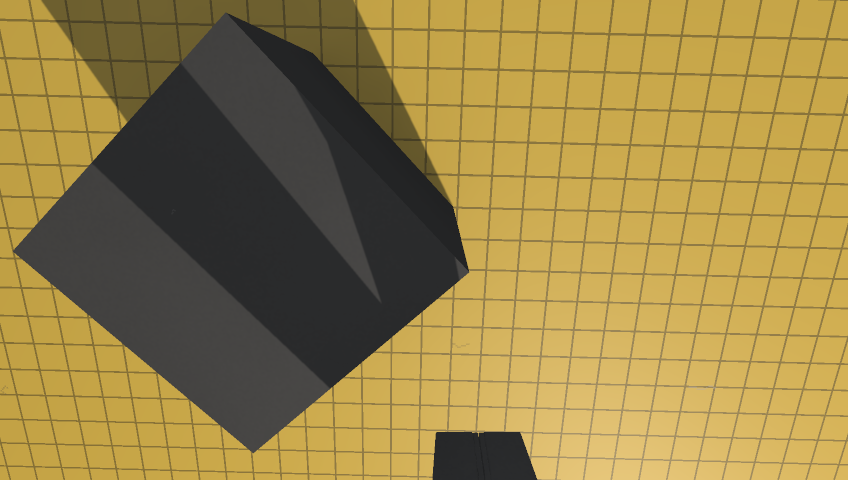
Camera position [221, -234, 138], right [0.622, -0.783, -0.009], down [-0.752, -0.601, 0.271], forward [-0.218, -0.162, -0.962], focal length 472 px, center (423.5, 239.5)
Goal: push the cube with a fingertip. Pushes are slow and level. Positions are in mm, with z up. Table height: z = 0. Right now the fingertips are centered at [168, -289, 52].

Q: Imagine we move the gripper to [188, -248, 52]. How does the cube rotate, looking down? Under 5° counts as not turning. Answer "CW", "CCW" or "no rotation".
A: CCW

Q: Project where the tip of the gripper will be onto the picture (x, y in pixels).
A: [381, 289]

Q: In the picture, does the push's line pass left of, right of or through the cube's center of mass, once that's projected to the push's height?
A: Right of it

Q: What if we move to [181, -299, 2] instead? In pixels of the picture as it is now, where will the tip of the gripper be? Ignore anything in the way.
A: [508, 340]

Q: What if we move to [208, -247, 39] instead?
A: [440, 195]

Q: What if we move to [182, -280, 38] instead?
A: [479, 367]

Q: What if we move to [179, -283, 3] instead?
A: [468, 317]
